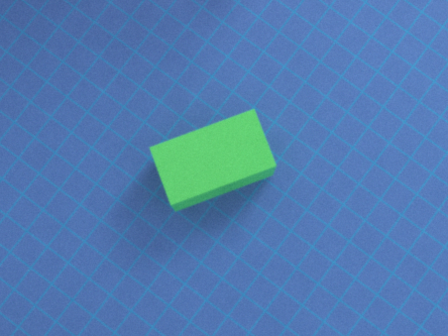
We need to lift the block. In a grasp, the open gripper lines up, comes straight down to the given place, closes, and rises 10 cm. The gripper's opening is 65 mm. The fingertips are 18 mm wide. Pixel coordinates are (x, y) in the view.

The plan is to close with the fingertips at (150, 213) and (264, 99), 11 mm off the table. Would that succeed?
Yes
